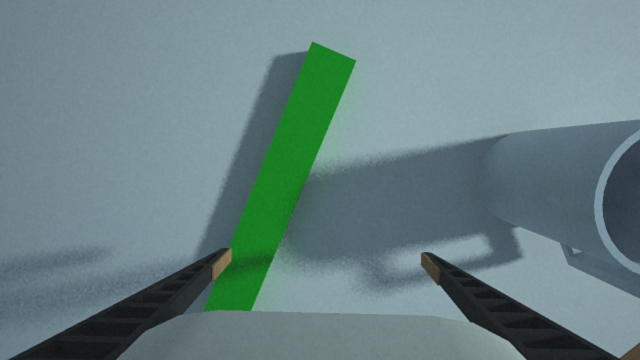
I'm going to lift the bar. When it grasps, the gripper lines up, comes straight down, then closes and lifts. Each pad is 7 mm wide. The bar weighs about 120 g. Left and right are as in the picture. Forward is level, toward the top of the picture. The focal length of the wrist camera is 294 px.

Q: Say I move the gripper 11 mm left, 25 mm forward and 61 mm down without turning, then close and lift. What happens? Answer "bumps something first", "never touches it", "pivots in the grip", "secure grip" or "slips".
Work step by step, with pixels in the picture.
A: Open fingertips: [242, 194] and [381, 197]
Their height above the table: 10 mm
Way in: clear.
The fingers overlap it by 8 mm from their tips.
Width at the pads: 37 mm
Once gripped, the pads press on it about 20° from head-on.
Weight: about 120 g
Center of mass: [275, 195], 1 mm horizontally from the middle of where it's gripped
The pads can hold that.
Answer: secure grip

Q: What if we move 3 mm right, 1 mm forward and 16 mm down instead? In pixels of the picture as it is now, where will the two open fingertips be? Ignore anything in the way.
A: [243, 243] and [416, 247]

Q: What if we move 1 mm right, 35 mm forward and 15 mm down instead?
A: [239, 189] and [416, 191]

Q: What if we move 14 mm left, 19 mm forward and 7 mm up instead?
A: [201, 224] and [399, 228]

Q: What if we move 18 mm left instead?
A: [199, 254] and [387, 258]

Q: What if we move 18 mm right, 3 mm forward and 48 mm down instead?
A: [278, 226] and [425, 229]

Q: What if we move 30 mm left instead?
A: [179, 253] and [366, 257]

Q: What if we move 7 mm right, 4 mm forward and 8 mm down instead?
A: [248, 243] and [429, 247]

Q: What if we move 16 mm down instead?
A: [240, 245] and [412, 248]
